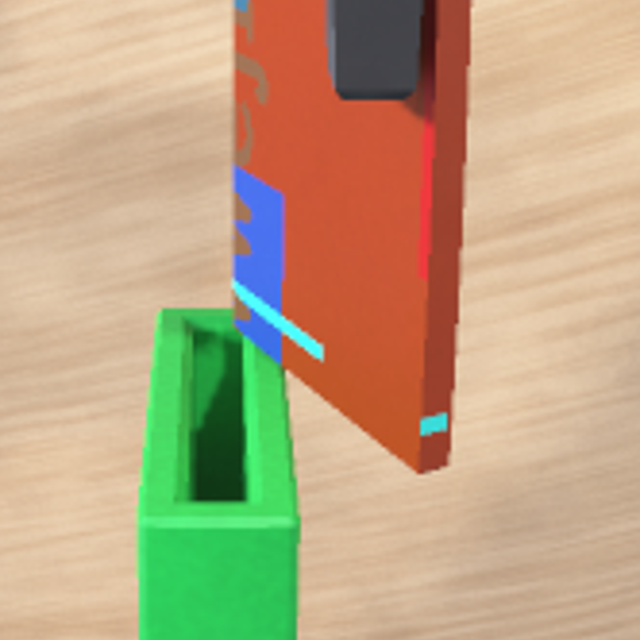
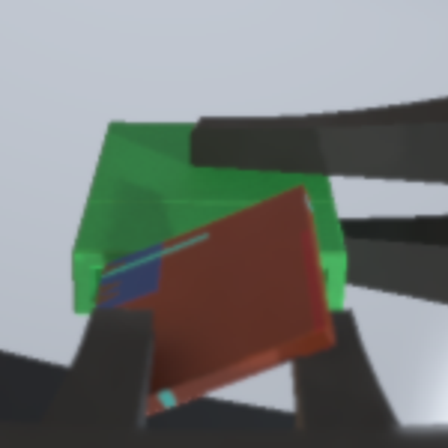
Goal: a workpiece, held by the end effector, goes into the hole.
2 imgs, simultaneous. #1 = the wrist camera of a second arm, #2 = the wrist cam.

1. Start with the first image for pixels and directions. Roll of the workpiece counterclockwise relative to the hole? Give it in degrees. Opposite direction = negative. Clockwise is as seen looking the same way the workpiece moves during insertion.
+25
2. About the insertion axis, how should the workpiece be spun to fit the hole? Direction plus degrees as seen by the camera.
CW 25°
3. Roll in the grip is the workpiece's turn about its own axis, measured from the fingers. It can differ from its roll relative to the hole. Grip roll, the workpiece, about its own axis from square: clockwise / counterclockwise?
counterclockwise
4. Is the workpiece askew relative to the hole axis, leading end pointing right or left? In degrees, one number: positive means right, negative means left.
0
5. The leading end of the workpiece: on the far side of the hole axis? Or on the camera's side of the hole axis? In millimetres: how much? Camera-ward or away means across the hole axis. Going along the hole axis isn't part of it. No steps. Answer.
0.6 mm to the far side
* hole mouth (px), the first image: (218,398)
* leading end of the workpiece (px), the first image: (330,392)
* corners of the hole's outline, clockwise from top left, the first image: (193,320), (242,320), (249,496), (186,496)
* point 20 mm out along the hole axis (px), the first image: (217,89)
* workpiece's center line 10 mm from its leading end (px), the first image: (334,244)
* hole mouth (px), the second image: (208,287)
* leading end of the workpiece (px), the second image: (206,233)
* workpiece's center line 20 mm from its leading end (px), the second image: (203,320)
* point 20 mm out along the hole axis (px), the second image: (205,379)
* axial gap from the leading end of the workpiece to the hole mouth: 0.2 mm
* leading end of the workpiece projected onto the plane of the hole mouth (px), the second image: (206,232)
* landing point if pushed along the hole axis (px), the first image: (330,395)
